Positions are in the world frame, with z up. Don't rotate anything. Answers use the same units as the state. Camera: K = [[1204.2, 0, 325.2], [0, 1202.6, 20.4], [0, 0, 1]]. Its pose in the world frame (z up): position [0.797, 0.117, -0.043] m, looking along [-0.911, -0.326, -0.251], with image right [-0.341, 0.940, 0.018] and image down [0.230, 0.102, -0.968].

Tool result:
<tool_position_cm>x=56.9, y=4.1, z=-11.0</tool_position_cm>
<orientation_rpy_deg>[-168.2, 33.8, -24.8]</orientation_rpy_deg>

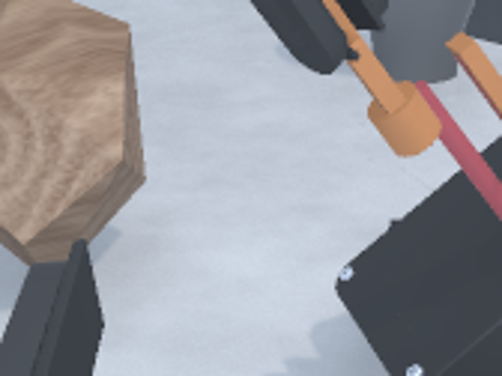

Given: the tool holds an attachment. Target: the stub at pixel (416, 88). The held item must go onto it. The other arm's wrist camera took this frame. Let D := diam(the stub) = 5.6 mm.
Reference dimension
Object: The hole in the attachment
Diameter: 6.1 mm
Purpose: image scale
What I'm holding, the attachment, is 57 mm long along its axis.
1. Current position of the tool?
x=56.9, y=4.1, z=-11.0
